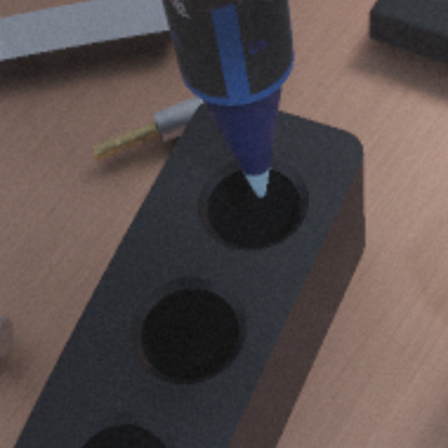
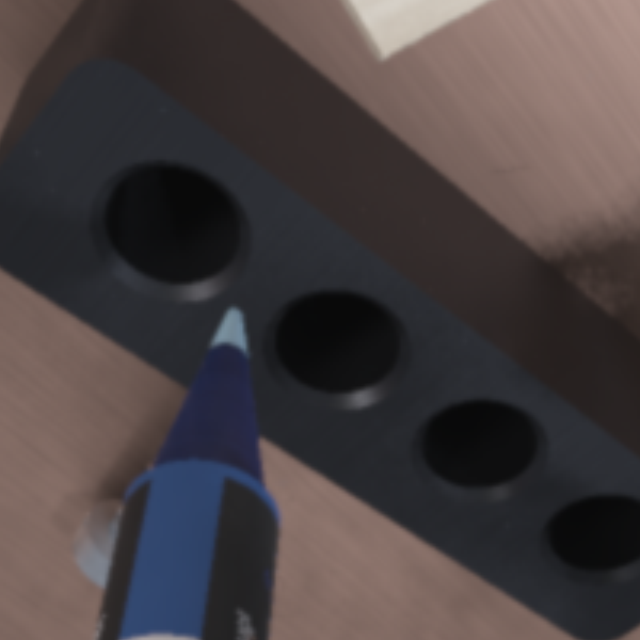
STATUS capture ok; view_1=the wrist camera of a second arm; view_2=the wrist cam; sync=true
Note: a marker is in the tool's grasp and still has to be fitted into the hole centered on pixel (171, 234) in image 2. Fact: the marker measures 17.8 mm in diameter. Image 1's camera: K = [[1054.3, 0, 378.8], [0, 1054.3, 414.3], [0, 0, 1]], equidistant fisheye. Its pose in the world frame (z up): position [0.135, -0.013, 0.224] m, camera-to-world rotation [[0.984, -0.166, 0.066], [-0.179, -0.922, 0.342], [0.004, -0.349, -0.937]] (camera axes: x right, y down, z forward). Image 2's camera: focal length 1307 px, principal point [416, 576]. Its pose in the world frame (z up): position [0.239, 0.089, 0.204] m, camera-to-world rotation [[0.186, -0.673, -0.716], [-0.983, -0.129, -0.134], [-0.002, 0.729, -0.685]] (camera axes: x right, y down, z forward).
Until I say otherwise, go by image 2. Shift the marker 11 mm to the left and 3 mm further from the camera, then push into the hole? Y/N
Yes. It's already straight, so go ahead.
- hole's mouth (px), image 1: [252, 202]
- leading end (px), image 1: [260, 192]
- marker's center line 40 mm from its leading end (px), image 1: [235, 55]
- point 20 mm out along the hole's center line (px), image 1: [242, 146]
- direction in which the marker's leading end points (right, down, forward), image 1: [0.00, 0.34, 0.94]
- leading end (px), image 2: [234, 314]
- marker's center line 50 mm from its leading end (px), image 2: [190, 591]
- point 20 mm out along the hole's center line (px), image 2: [151, 316]
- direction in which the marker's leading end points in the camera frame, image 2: [0.00, -0.73, 0.68]
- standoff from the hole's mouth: 20 mm
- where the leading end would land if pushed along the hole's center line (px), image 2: [247, 233]
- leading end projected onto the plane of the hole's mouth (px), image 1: [270, 244]

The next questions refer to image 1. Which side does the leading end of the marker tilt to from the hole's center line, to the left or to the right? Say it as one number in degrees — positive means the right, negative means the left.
0
